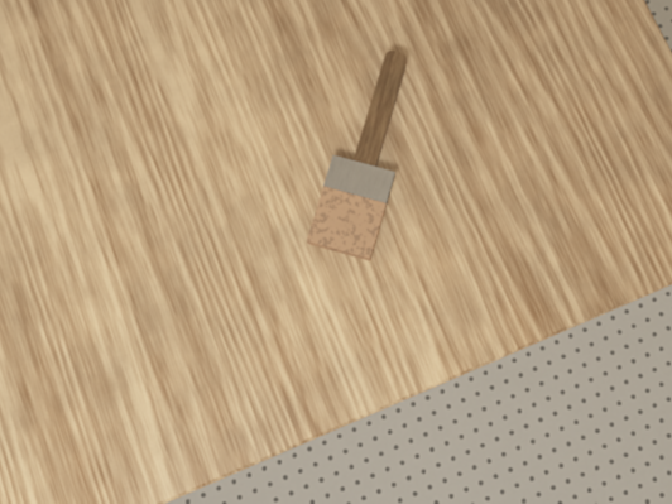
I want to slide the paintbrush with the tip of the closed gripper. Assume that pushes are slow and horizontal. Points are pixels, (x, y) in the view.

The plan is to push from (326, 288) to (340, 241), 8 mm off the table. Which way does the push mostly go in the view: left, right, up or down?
up

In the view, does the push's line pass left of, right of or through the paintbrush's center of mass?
Through it

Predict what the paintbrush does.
It slides along with almost no turn.
